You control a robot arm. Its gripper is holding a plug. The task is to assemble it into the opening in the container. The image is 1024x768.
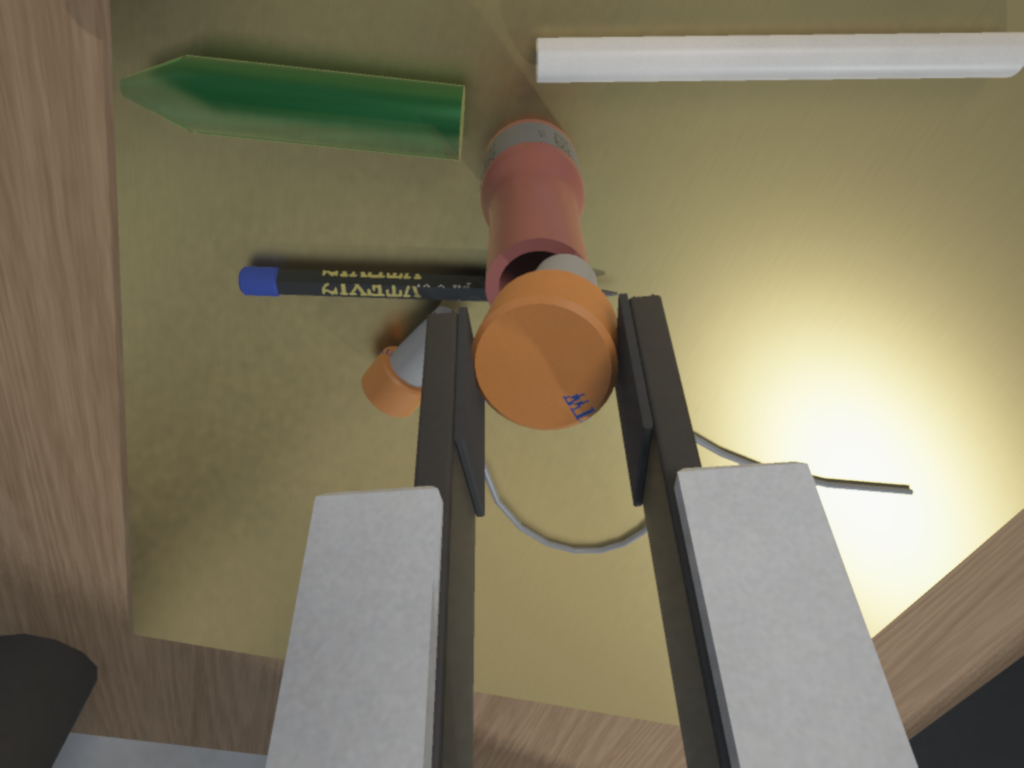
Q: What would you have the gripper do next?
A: Tilt the plug's back end 8 degrees right and 11 degrees farther from the camera, pivoting on its leading end. Shift the plug 5.7 mm left and 1.8 mm farther from the camera. Then guide it straight in.

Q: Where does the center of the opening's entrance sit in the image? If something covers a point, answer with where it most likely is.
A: (538, 287)

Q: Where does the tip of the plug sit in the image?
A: (564, 285)

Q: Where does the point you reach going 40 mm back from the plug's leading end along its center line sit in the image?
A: (544, 361)

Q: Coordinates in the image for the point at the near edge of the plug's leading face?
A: (562, 253)

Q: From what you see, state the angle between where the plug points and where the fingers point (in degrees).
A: 27 degrees

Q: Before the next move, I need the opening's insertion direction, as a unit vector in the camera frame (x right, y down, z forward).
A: [0.00, -0.60, 0.80]

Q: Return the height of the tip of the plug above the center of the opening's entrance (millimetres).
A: 3.6 mm

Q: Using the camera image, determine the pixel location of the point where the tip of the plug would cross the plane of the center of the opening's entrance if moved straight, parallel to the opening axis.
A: (563, 277)
